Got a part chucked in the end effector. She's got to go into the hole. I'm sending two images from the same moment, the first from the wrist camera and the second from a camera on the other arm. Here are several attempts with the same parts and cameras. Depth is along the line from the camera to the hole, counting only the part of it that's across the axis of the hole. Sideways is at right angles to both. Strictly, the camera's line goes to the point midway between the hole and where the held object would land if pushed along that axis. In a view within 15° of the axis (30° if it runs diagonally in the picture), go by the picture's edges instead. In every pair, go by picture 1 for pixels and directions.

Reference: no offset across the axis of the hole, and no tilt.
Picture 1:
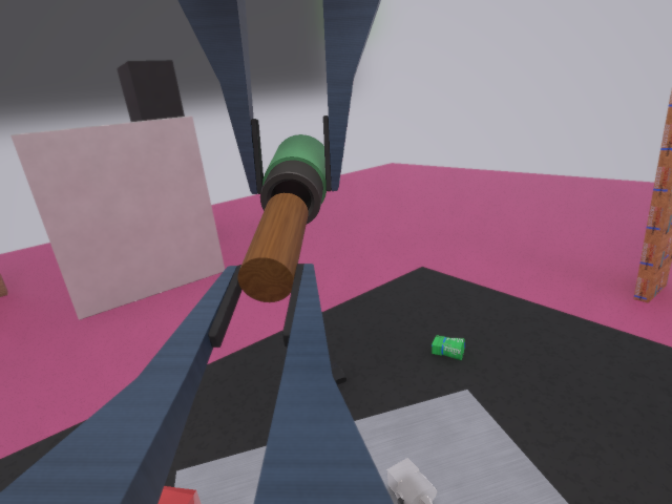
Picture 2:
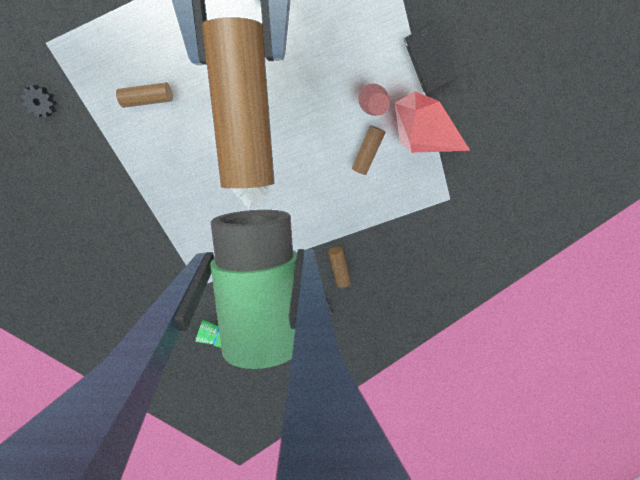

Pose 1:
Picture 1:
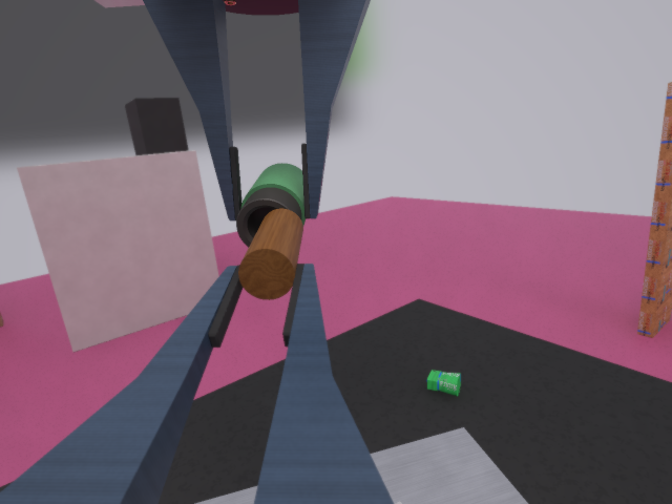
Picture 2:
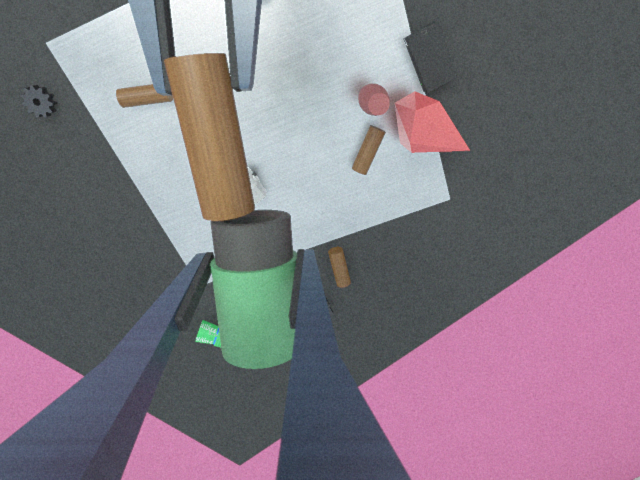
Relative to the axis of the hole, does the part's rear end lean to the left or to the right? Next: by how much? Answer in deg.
0.4 degrees right
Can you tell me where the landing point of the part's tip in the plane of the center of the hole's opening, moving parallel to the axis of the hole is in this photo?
[283, 226]
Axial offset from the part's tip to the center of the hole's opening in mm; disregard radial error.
2 mm

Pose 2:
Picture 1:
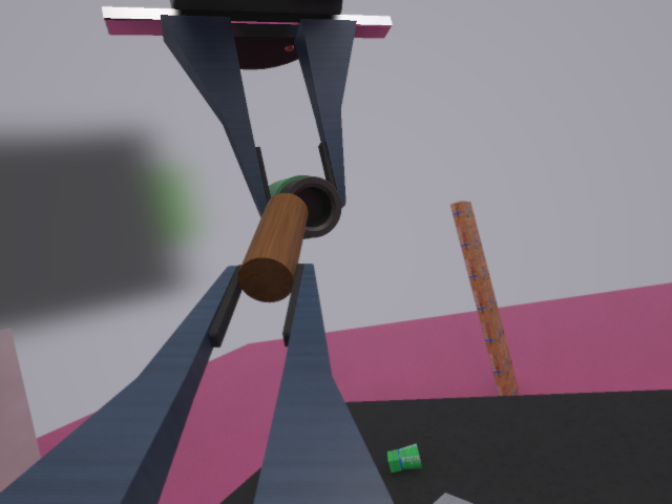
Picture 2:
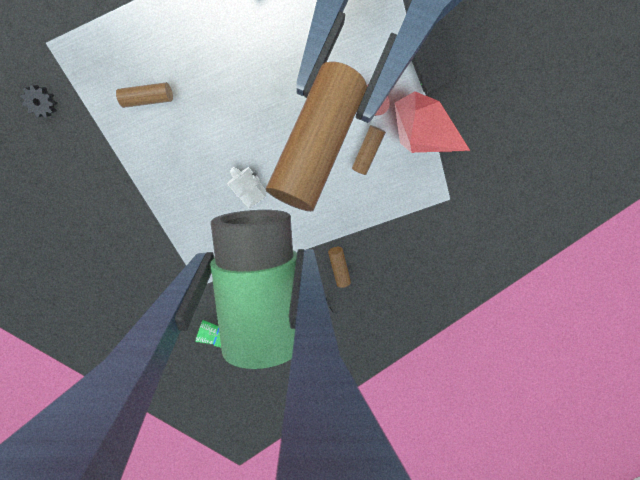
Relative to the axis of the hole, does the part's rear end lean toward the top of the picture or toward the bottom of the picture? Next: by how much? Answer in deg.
26.6 degrees down
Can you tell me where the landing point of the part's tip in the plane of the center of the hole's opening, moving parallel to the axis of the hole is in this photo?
[284, 212]
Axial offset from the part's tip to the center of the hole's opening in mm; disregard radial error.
5 mm

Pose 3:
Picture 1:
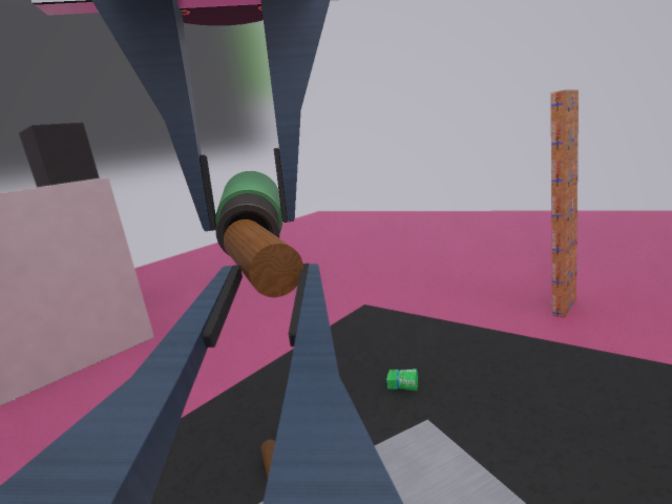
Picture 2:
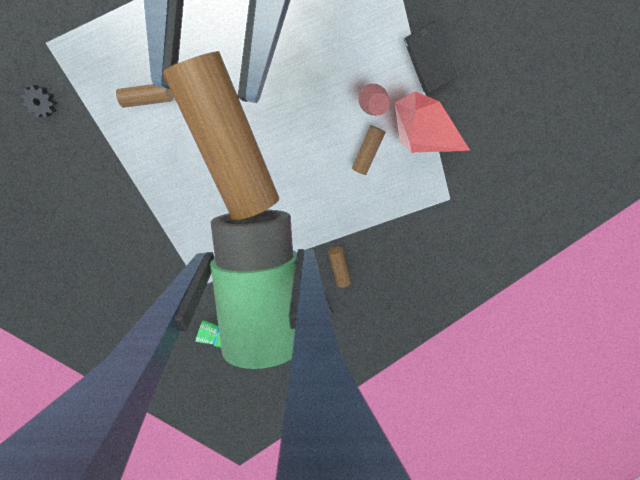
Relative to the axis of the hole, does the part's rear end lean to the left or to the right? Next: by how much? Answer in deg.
13.4 degrees right
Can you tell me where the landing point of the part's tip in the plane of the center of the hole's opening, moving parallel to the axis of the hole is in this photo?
[245, 237]
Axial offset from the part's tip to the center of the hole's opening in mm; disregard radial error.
3 mm

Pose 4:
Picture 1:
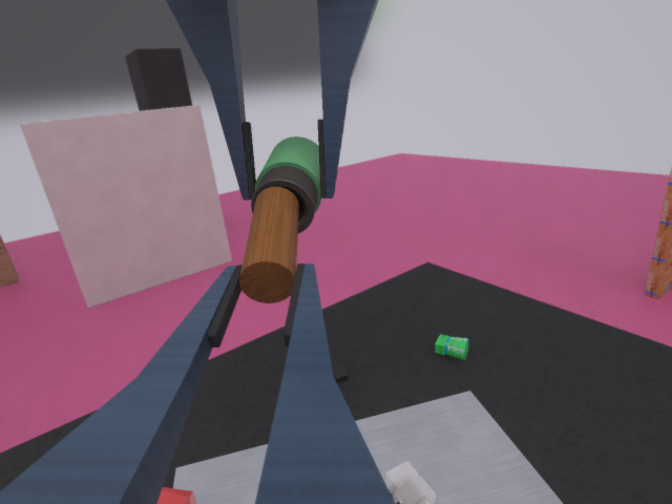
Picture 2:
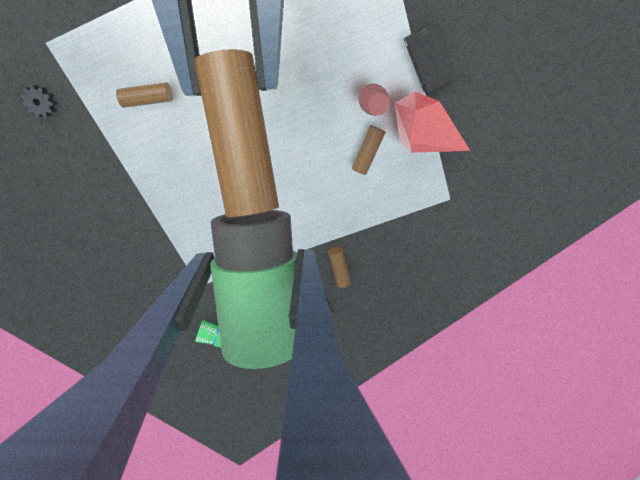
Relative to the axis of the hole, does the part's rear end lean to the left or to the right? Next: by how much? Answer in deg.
7.2 degrees right
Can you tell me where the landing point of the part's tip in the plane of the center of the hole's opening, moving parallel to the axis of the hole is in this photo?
[278, 203]
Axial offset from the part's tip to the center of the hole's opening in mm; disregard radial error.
2 mm
